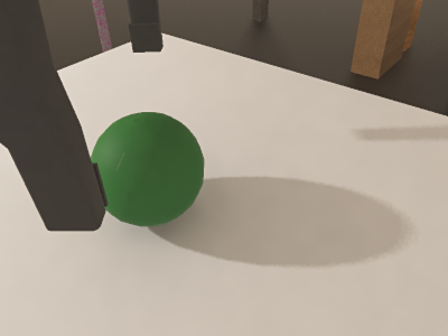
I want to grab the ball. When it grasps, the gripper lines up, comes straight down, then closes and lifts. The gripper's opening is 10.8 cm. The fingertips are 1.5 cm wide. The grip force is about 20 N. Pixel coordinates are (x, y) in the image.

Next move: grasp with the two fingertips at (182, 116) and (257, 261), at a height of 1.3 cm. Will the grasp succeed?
No
